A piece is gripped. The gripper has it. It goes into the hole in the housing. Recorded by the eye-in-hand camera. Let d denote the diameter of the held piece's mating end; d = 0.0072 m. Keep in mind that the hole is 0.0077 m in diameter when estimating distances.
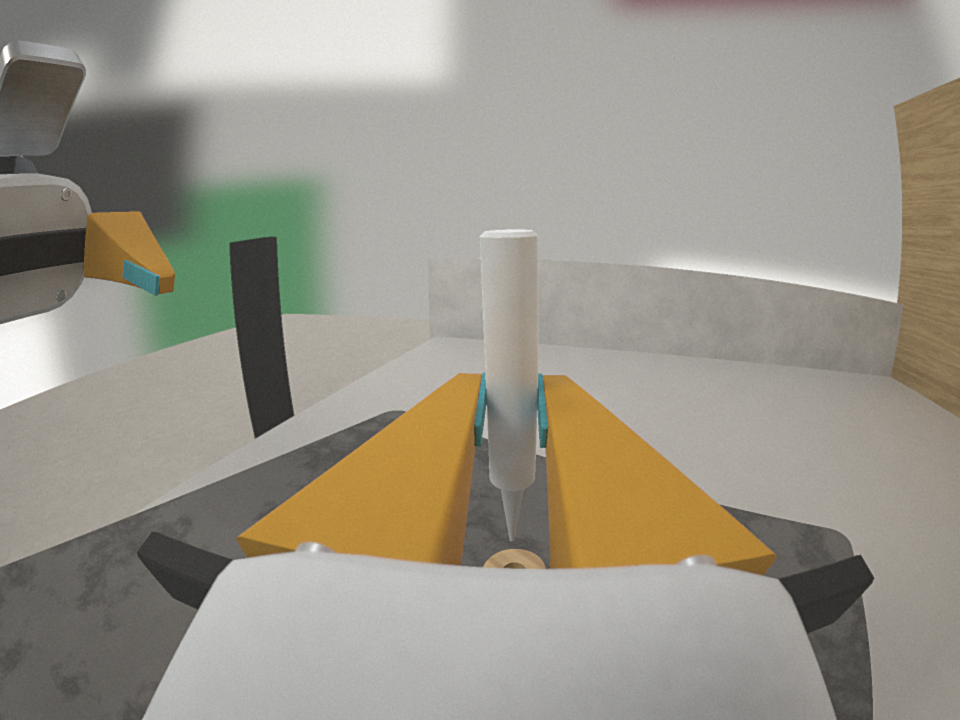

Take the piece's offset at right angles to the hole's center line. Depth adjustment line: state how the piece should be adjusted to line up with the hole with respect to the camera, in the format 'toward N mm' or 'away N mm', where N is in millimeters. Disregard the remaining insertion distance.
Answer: toward 4.9 mm

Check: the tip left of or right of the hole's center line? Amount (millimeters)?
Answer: Left, 0.2 mm

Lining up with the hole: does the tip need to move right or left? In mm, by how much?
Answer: Right, 0.2 mm

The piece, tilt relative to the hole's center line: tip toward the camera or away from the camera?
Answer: Away

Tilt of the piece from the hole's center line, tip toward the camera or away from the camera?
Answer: Away

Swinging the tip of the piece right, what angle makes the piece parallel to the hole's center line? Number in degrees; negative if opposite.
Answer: +2

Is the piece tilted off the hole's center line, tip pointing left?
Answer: Yes

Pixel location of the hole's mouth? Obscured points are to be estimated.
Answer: (514, 571)

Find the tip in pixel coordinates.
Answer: (511, 539)

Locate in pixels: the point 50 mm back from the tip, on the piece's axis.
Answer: (512, 396)

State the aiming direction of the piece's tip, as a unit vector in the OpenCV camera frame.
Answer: [0.04, 0.93, 0.37]

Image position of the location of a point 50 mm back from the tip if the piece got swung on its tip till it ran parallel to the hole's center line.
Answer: (504, 394)

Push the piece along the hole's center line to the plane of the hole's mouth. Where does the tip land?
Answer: (512, 560)
